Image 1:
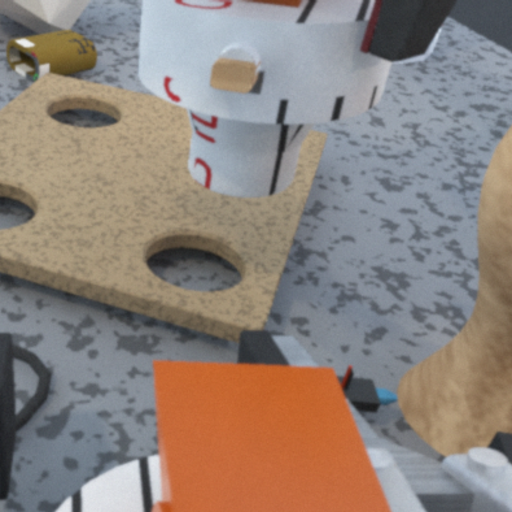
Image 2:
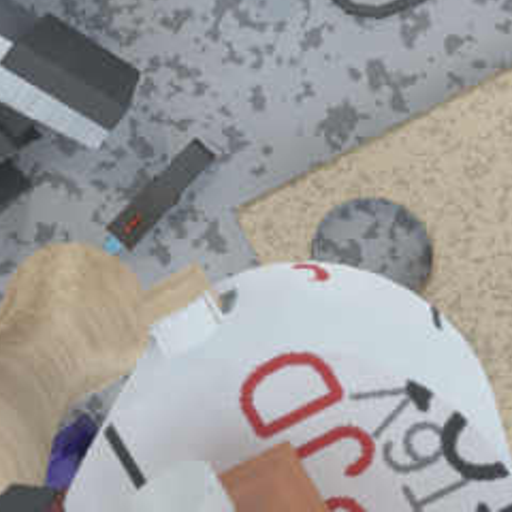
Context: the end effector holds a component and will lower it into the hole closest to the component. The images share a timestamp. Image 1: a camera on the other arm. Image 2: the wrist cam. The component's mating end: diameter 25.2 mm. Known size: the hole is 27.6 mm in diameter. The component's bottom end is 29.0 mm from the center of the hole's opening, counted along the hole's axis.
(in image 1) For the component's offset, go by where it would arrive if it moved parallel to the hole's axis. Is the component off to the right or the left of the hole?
It's off to the right.

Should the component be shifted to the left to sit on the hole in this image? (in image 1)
Yes

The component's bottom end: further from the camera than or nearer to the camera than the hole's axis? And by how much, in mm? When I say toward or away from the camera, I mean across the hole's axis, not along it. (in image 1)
4.2 mm nearer

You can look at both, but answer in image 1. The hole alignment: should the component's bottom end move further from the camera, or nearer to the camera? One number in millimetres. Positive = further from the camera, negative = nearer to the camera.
+4.2
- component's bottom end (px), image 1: (239, 174)
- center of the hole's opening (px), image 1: (195, 258)
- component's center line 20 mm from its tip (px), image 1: (254, 92)
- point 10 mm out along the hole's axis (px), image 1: (202, 227)
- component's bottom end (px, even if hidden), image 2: (321, 341)
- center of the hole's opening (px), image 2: (371, 259)
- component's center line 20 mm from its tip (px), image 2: (311, 426)
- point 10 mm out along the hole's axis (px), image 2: (369, 283)
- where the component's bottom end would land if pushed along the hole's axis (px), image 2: (337, 259)
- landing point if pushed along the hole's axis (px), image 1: (217, 271)

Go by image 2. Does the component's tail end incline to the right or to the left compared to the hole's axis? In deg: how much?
3° right

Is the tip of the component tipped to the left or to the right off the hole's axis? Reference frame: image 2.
left
